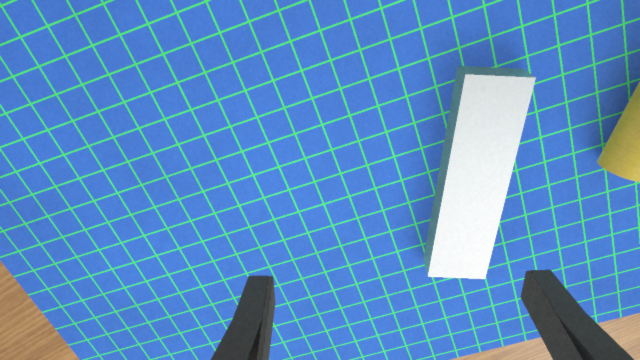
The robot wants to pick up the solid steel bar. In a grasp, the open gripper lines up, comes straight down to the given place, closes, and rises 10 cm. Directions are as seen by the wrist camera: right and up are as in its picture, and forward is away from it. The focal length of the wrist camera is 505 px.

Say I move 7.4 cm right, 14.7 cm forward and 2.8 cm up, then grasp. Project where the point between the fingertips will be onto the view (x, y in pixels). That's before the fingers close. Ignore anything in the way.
(484, 186)

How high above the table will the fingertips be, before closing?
1.4 cm

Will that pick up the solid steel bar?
Yes.

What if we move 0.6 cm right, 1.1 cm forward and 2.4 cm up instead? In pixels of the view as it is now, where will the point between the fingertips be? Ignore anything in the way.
(411, 204)

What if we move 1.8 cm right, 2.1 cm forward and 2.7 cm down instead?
(441, 354)

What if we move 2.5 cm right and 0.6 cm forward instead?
(476, 282)

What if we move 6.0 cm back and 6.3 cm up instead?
(449, 6)

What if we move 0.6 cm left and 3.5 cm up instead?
(378, 168)

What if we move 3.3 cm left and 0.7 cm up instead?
(287, 263)

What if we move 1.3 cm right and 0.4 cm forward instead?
(438, 283)
